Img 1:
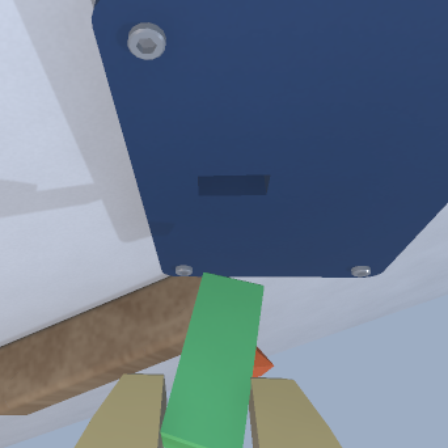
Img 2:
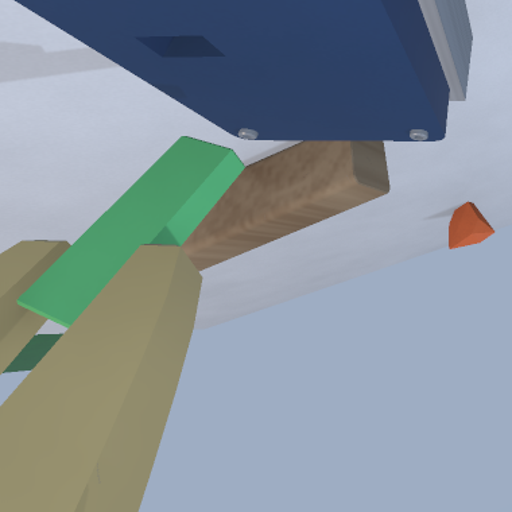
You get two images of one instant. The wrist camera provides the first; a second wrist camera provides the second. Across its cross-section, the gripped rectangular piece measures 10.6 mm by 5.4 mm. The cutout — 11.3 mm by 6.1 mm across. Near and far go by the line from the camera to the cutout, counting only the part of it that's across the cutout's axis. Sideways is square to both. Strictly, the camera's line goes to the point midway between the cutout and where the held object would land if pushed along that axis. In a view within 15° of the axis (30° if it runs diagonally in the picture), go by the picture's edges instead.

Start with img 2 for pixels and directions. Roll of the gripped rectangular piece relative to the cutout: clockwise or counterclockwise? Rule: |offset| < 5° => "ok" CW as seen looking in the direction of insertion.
ok
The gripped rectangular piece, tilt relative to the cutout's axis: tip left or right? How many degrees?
right, 20°
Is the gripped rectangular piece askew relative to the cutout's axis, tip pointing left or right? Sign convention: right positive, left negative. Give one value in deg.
20
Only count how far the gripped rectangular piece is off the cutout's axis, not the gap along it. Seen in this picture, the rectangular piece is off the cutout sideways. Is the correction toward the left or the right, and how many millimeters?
Toward the left, 10.9 mm
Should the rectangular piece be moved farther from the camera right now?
No
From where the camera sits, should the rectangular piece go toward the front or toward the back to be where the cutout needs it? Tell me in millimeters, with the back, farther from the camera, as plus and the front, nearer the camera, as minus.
-11.7 mm
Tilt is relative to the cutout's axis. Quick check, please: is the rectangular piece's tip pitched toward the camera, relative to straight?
No
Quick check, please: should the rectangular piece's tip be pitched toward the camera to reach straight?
Yes
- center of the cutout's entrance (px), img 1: [232, 185]
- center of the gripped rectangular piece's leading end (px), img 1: [232, 286]
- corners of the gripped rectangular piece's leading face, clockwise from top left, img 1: [203, 270], [264, 284], [261, 301], [203, 288]
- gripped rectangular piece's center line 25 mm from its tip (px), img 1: [200, 444]
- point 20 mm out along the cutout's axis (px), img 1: [241, 312]
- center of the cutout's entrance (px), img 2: [181, 47]
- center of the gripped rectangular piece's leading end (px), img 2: [215, 150]
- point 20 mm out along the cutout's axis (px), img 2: [109, 177]
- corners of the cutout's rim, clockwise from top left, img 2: [133, 37], [201, 35], [226, 56], [162, 57]
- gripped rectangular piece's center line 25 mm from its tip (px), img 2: [67, 312]
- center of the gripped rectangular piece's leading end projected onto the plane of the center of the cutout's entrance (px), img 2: [239, 92]
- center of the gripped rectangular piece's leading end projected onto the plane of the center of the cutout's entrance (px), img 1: [229, 230]
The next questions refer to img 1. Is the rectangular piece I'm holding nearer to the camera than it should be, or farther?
It's farther than it should be.
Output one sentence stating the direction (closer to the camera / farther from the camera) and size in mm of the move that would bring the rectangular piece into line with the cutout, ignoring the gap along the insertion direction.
Move it 15.9 mm closer to the camera.
